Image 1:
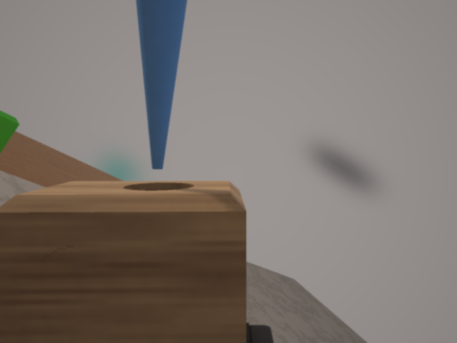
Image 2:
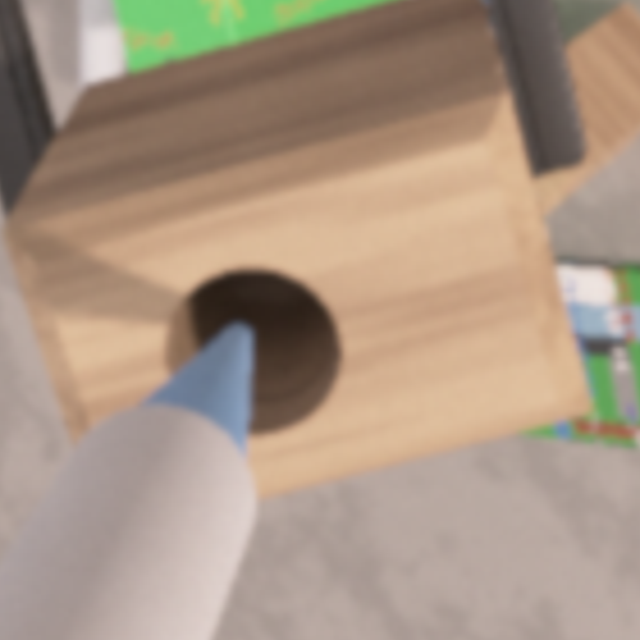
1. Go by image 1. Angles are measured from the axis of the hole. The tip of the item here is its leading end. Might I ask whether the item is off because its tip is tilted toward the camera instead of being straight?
No
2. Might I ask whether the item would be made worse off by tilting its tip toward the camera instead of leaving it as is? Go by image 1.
No
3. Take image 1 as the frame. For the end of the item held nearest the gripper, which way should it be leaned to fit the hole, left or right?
left
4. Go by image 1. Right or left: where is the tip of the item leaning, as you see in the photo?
left
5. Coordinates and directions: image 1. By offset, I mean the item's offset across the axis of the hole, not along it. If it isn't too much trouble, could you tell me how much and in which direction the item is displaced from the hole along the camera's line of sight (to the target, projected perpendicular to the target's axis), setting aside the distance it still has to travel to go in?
2 mm toward the camera
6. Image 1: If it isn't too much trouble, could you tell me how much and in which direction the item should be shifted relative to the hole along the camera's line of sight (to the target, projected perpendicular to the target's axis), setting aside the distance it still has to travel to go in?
2 mm away from the camera
